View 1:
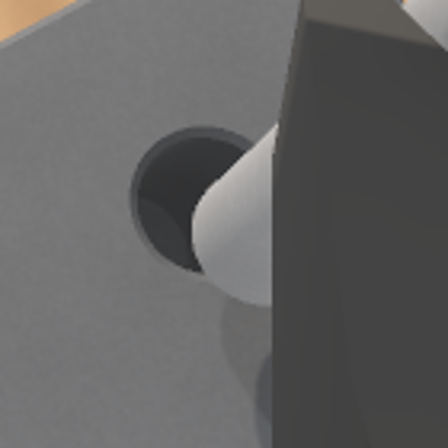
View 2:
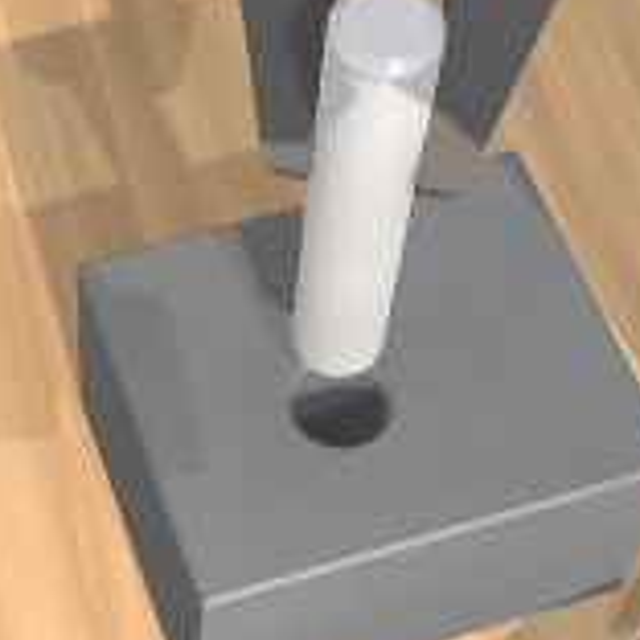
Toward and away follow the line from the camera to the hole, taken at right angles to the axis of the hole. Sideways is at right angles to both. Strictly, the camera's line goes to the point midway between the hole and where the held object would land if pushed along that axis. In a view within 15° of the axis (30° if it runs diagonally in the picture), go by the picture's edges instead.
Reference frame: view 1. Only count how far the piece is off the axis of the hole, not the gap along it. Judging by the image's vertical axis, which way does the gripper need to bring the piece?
Up
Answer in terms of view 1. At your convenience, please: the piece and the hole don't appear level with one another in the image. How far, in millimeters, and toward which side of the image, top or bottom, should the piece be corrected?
Toward the top, 5.4 mm
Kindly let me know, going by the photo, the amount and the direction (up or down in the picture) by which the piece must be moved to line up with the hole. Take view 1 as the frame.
Up, 5.4 mm
